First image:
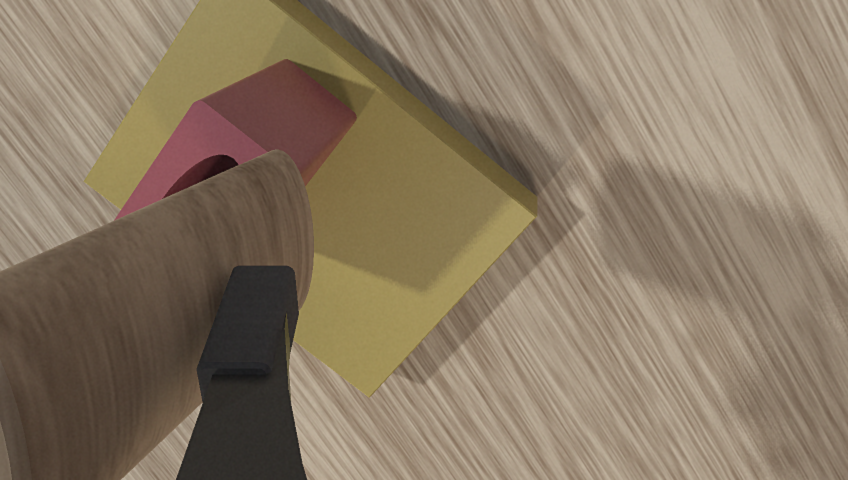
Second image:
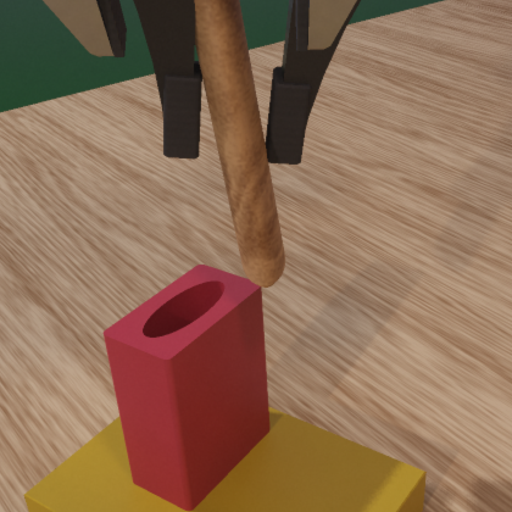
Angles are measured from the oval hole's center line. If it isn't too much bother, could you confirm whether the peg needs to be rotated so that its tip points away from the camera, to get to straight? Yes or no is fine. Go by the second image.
Yes

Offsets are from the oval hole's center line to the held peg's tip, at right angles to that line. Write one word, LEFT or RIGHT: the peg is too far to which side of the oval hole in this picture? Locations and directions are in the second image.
RIGHT

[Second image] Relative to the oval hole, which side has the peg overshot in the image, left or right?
Right

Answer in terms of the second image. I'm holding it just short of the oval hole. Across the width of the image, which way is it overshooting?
To the right.

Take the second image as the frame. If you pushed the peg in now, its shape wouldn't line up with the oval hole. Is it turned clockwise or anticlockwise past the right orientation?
It's turned anticlockwise past it.

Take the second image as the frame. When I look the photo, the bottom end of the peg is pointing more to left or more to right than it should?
right

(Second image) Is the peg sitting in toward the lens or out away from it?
out
